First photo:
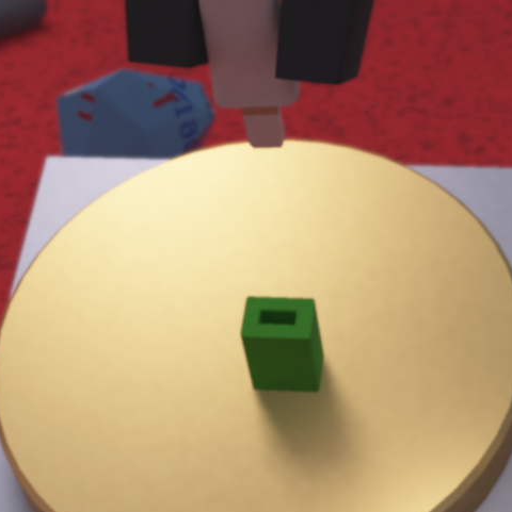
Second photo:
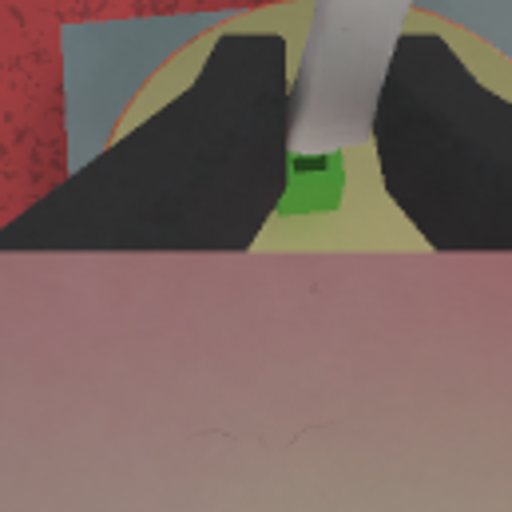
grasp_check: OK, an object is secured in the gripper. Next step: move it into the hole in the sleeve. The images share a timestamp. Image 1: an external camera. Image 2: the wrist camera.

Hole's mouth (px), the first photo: (277, 317)
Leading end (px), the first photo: (268, 144)
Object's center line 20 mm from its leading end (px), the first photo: (242, 18)
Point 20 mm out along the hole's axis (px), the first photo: (258, 220)
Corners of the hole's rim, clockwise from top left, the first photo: (260, 309), (296, 311), (294, 324), (258, 323)
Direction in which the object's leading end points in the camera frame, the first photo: [0.09, 0.65, 0.76]
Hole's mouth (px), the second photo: (310, 163)
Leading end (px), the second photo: (318, 149)
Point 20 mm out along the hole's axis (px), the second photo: (317, 109)
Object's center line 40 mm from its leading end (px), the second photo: (357, 20)
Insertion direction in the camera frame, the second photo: [-0.03, 0.39, 0.92]
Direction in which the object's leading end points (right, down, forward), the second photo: [-0.07, 0.33, 0.94]
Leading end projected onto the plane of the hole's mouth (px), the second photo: (309, 214)
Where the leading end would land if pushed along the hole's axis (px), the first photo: (291, 273)
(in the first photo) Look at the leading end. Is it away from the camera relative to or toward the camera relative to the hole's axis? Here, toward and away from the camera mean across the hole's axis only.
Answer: Away
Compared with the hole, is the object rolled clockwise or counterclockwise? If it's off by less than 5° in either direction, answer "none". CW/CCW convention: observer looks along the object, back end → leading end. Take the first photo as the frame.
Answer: none
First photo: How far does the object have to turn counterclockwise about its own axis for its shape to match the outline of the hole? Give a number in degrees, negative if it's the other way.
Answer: -2.8
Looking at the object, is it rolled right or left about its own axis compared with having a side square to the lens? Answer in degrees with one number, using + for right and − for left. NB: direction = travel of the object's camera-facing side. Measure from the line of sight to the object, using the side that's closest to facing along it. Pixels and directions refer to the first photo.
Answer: -13.2
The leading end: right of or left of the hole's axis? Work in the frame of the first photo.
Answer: Right
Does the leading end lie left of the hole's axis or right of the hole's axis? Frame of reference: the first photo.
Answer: Right
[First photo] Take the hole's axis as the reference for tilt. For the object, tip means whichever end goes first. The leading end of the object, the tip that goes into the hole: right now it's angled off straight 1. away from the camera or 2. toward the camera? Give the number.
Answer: 2
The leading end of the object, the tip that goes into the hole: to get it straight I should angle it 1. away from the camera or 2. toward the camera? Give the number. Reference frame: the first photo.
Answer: 1
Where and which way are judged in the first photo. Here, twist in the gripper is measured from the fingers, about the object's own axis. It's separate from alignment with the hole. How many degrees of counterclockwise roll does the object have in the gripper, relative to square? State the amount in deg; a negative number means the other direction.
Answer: 8.8
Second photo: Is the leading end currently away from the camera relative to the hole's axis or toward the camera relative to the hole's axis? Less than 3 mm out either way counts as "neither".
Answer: Toward
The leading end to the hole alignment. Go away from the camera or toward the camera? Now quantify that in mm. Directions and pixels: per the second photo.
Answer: Away, 7 mm
